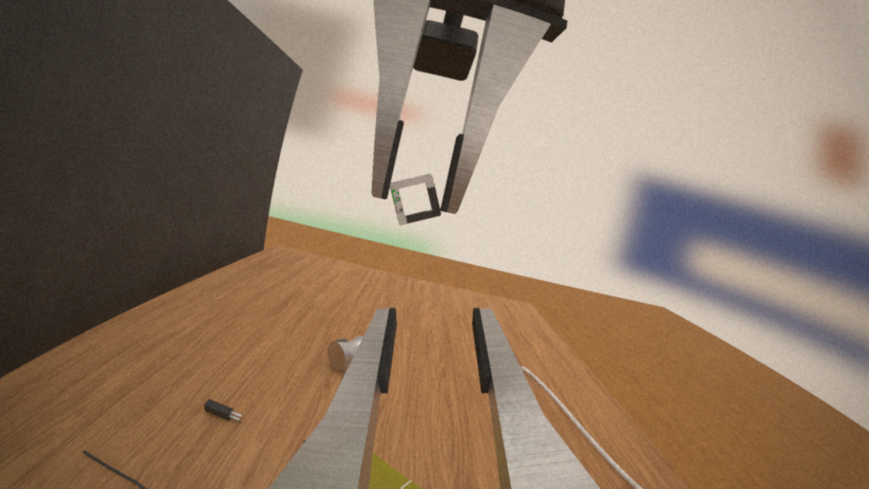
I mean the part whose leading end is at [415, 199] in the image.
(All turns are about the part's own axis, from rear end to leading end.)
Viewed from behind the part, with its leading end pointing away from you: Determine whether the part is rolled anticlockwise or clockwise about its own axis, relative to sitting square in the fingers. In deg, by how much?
25° clockwise
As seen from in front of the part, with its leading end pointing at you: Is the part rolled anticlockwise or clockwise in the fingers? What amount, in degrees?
25° anticlockwise
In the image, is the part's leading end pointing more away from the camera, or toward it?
Toward
